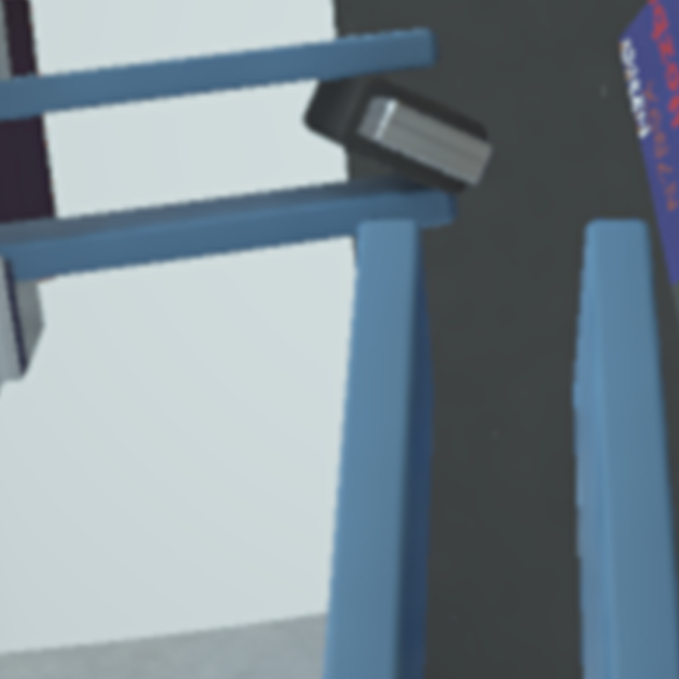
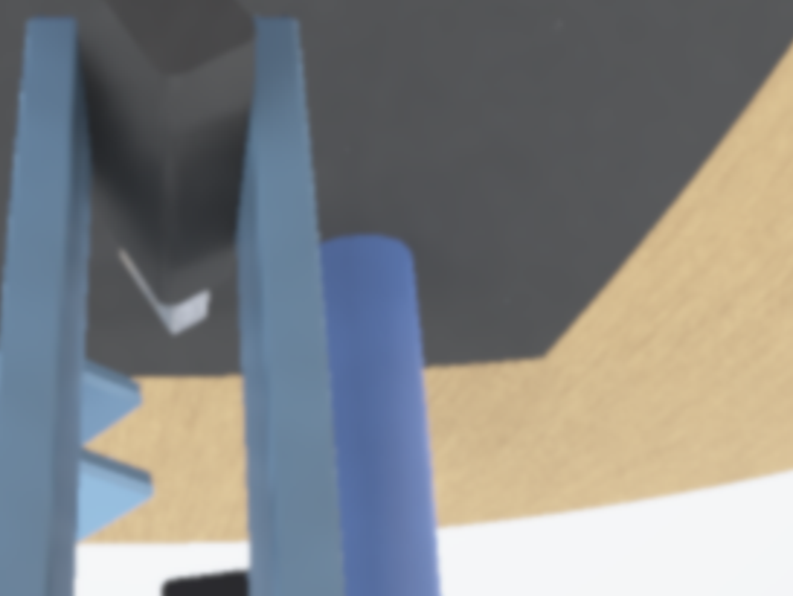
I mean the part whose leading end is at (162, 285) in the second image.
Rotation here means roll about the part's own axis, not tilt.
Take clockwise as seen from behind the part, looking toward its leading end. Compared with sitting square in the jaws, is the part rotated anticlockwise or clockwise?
anticlockwise
